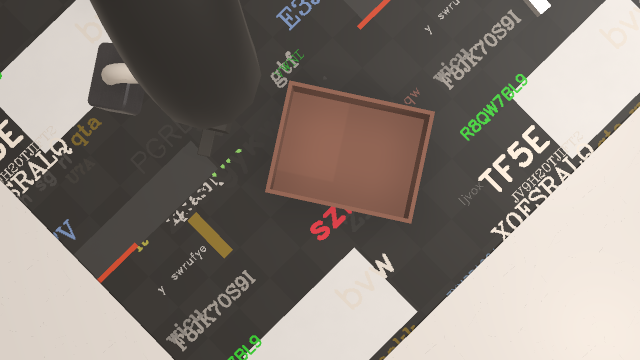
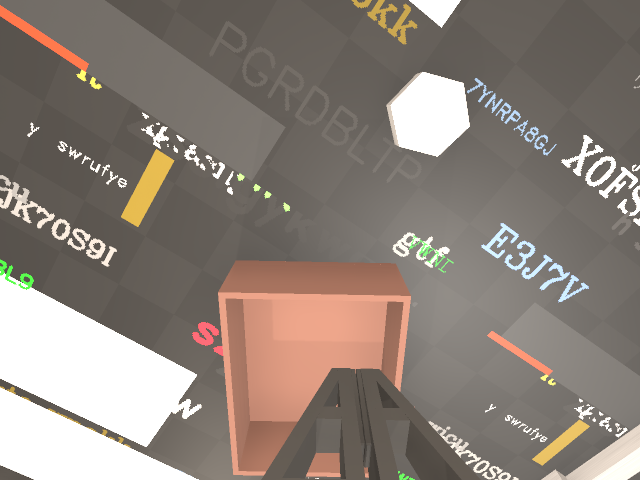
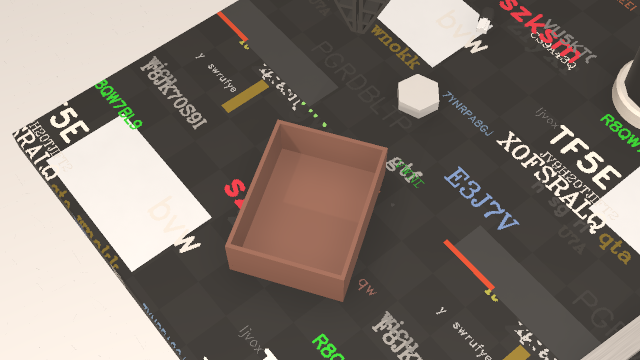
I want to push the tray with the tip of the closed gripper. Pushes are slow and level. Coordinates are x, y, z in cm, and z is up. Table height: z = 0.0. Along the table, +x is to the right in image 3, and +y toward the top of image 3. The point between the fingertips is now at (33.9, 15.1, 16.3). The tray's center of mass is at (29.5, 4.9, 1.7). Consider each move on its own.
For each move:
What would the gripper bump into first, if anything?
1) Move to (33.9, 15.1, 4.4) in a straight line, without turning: Nothing
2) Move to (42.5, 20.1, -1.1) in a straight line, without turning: The hexagonal block
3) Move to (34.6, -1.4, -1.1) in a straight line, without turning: The tray
